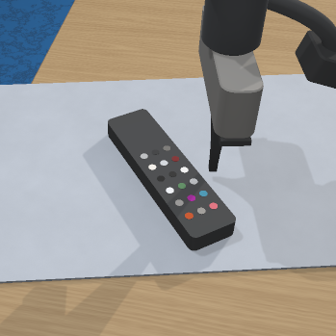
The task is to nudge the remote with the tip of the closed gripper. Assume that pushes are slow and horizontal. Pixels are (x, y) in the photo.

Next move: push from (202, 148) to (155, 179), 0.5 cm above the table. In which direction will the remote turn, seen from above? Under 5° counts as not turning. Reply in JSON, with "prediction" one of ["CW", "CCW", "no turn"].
{"prediction": "CCW"}
